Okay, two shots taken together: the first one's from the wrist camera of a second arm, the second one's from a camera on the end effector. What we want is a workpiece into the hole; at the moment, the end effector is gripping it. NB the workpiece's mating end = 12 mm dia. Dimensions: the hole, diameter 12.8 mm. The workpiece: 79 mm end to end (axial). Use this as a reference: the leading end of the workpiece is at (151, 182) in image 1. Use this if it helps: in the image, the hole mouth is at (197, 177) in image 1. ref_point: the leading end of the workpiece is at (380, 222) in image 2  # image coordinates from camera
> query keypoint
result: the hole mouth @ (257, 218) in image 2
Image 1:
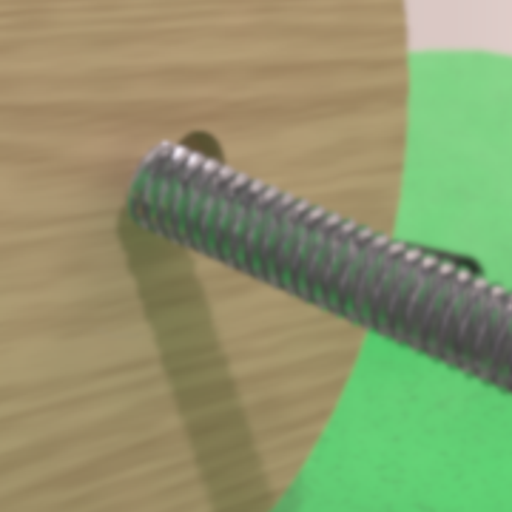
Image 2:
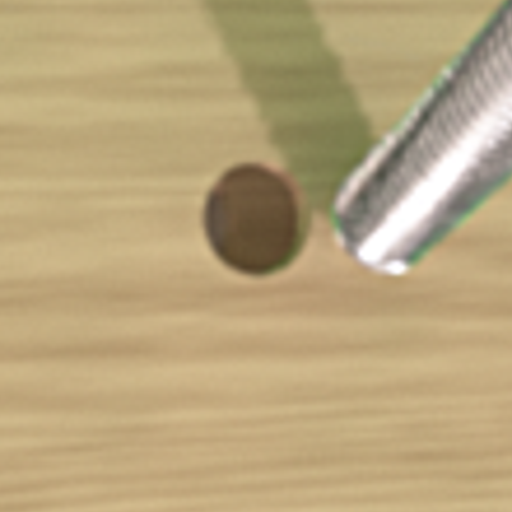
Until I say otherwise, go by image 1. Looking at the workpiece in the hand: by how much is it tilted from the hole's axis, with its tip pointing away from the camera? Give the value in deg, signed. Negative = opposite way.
-8

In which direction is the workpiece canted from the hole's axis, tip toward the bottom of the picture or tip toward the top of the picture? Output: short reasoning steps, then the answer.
Tip at (151, 182)
50 mm back along its center line: (485, 331)
If it were straight, that would be at (484, 218)
The difference has a component of 113.4 px toward the bottom of the picture
At about 8.67 px/mm, that's 113.4 / 8.67 = 13.1 mm
Its back end leans asin(13.1 / 50) = 15° that way, so its tip points toward the top of the picture
=> Up

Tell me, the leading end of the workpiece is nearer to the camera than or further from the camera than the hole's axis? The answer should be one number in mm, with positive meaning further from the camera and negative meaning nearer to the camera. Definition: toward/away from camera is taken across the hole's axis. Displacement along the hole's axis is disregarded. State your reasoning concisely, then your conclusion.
Image 1: tip at (151, 182), hole at (197, 177)
Image 2: tip at (380, 222), hole at (257, 218)
Let g be the gap along the axis, d the offset away from image 1's camera, and s the offset downward in image 1
s ≈ 1.3 mm
In image 1 it looks -5.8 mm out along the axis: 0.78 g + 0.63 d = -5.8
In image 2 it looks 13.7 mm out along the axis: 0.33 g - 0.93 d + 0.16 s = 13.7
Solving: g = 3.3 mm, d = -13.3 mm
=> -13.3

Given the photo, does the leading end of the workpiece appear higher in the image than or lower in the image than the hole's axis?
Lower

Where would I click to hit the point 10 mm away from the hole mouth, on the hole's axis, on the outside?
(255, 183)

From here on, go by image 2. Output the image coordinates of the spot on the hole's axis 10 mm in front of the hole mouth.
(288, 217)

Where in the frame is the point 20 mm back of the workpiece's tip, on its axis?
(436, 165)

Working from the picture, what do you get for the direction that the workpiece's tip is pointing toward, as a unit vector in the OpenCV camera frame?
[-0.15, 0.42, 0.89]

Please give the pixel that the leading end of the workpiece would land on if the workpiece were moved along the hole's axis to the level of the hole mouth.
(369, 222)

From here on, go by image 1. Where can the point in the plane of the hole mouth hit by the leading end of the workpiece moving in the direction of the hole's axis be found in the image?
(132, 180)

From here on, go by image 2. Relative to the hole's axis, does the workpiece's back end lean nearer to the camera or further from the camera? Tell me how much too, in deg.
5 degrees nearer

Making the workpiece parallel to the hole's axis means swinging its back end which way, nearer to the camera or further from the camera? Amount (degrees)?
5 degrees further

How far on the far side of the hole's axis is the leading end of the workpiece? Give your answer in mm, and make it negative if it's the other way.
13.4
